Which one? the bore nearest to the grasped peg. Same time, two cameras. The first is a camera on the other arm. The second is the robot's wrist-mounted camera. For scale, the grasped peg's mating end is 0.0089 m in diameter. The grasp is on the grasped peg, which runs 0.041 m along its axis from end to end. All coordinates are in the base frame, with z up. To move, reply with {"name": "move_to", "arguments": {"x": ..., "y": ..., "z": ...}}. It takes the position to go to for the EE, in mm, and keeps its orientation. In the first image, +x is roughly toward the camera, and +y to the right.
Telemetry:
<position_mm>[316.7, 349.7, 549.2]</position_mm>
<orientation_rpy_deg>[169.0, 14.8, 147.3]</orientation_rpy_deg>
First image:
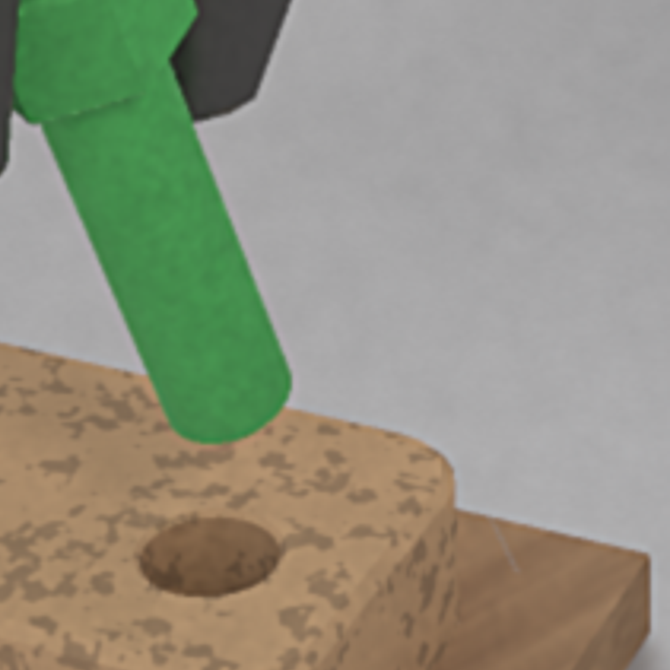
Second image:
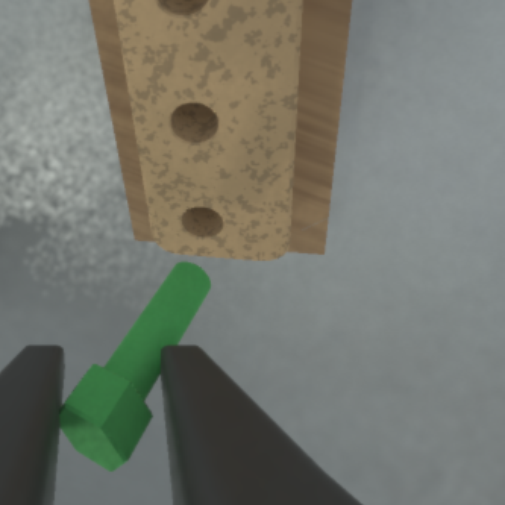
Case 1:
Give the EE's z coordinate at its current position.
549.2

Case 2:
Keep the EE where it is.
{"name": "move_to", "arguments": {"x": 316.7, "y": 349.7, "z": 549.2}}

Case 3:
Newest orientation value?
[169.0, 14.8, 147.3]
